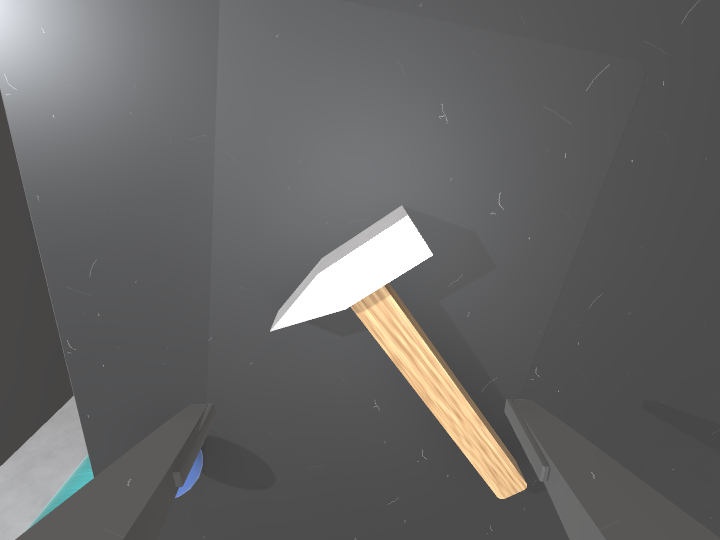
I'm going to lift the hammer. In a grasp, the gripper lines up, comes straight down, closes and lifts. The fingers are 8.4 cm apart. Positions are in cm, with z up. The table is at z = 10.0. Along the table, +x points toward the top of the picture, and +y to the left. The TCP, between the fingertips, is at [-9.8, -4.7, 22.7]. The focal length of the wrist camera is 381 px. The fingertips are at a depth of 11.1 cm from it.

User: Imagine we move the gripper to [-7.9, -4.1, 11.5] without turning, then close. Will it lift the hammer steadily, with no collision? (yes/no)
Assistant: no
